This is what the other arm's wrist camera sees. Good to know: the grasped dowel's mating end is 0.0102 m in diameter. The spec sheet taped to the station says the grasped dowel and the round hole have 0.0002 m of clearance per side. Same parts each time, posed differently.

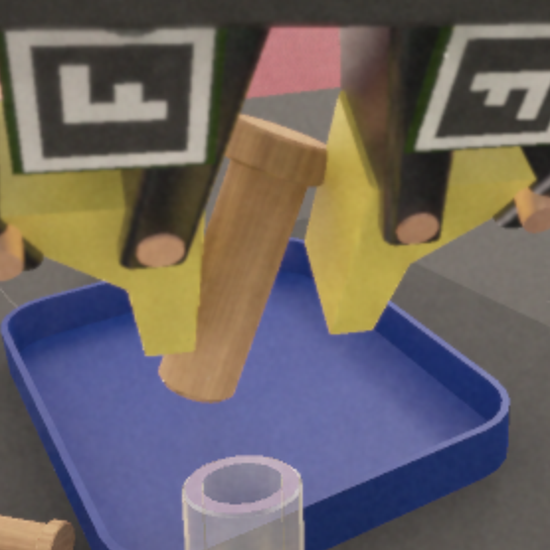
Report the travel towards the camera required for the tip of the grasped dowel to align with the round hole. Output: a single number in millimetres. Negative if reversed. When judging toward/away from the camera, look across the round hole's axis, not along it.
+4.0

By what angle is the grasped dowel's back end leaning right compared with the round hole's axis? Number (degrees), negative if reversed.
+21

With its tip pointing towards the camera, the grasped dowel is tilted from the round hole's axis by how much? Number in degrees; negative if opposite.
+1

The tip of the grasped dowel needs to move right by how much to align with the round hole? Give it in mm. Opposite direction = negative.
+5.6
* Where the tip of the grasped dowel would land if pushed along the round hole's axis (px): [198, 471]
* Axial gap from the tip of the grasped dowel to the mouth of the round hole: 12.0 mm

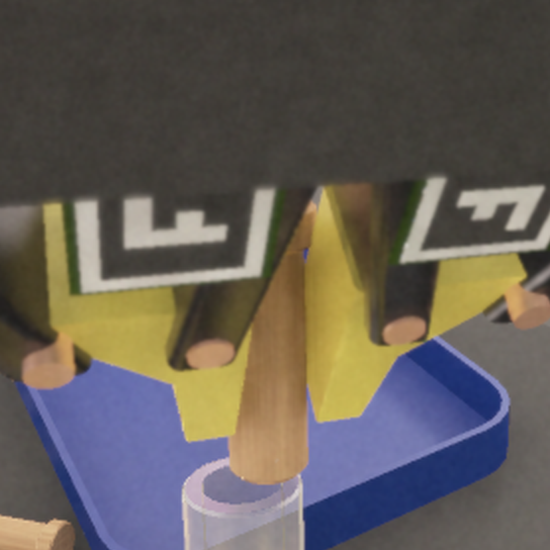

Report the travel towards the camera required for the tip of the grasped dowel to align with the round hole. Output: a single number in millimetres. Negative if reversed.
+0.3

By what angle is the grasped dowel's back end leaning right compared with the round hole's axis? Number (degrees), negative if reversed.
0

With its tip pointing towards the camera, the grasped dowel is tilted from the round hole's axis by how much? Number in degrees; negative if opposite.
0

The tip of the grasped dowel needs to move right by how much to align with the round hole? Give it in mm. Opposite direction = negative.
-3.5
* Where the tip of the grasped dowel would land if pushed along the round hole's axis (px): [269, 479]
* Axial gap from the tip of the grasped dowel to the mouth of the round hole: 1.6 mm

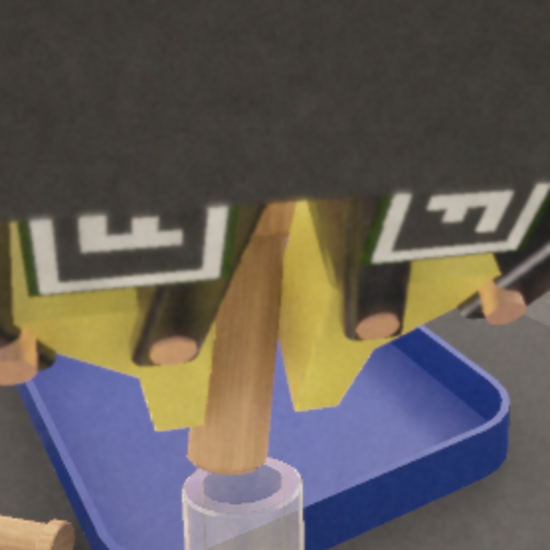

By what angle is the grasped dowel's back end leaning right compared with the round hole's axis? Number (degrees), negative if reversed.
+7

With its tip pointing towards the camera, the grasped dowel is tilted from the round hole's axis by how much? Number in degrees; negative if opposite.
+10

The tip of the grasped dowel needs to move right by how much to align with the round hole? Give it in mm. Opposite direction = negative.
+1.9
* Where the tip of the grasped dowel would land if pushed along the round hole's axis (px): [227, 483]
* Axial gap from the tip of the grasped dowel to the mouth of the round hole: 2.7 mm

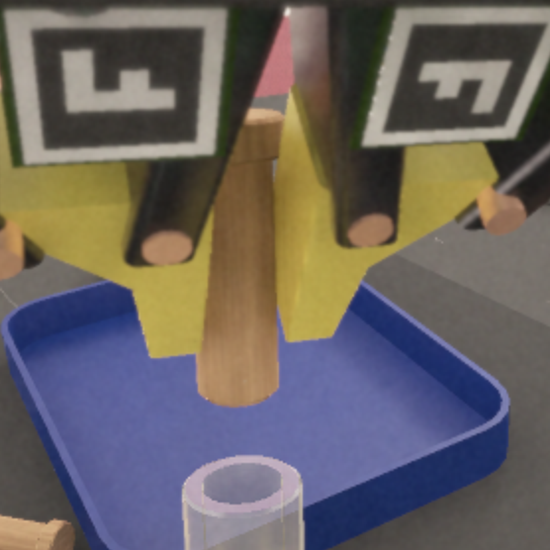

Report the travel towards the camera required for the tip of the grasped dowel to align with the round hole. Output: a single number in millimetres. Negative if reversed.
0.0

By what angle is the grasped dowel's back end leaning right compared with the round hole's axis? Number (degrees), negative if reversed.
0

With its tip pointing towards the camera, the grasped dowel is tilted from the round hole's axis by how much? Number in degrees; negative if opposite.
0

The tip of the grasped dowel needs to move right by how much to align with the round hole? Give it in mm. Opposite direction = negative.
0.0
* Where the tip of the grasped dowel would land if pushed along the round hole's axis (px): [242, 482]
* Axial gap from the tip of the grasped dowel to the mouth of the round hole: 12.6 mm
